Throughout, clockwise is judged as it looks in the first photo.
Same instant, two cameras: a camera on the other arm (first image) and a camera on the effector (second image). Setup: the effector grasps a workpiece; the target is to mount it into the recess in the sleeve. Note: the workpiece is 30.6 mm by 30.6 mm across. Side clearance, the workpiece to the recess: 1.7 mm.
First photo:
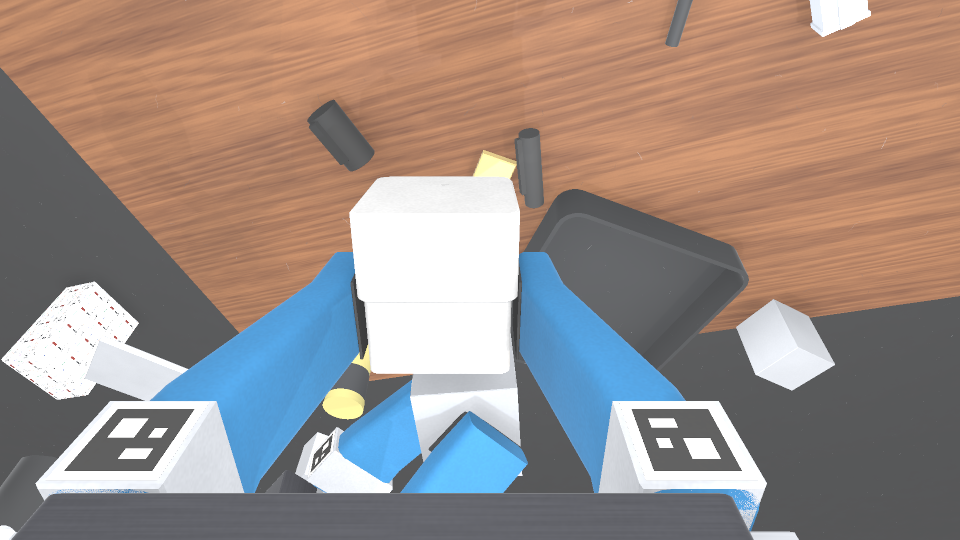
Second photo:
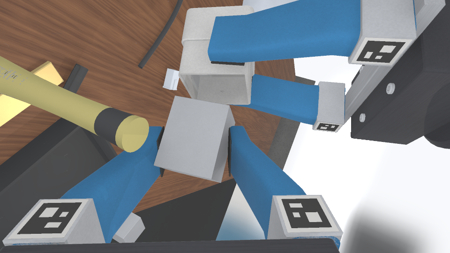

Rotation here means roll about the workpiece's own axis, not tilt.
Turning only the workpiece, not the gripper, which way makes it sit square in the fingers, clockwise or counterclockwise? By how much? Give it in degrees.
10 degrees counterclockwise
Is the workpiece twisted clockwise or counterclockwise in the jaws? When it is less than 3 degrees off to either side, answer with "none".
Clockwise
